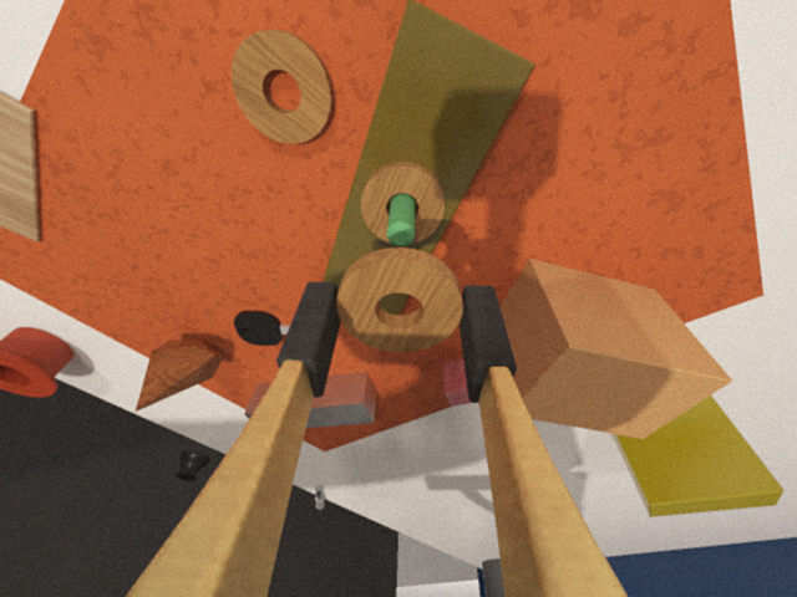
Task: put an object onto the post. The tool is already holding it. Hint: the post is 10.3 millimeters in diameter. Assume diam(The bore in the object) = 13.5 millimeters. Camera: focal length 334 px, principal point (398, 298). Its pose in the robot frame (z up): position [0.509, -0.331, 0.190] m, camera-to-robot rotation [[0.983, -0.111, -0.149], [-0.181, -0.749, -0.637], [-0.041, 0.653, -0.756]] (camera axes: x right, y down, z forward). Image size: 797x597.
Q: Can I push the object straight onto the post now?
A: Yes. It's lined up and straight, so guide it straight on.
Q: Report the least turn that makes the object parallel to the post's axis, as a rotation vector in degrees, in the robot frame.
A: [0, 0, 0]
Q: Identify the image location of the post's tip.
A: (400, 237)
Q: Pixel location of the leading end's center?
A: (399, 298)
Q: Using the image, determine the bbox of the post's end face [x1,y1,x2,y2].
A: [391, 229, 409, 245]
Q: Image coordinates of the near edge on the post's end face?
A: (401, 229)
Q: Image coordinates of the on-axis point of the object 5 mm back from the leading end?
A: (399, 310)
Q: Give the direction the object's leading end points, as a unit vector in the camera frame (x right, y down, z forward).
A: [0.04, -0.65, 0.76]
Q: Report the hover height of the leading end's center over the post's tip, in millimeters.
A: 33
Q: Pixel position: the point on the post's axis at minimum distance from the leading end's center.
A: (396, 296)
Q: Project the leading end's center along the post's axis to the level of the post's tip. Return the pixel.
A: (403, 239)
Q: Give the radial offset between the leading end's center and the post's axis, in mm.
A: 1
